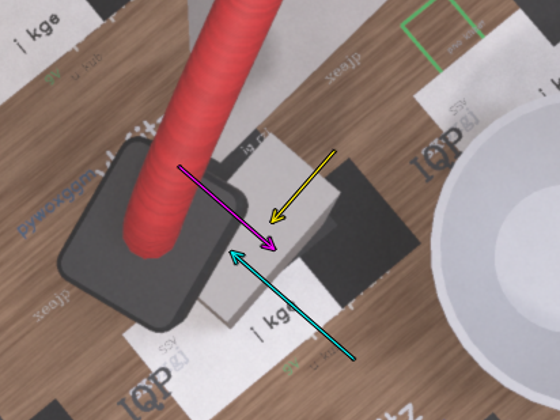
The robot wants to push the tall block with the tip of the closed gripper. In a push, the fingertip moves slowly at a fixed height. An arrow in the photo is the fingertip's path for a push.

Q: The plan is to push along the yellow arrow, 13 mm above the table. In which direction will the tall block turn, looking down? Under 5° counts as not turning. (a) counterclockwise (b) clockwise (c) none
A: c
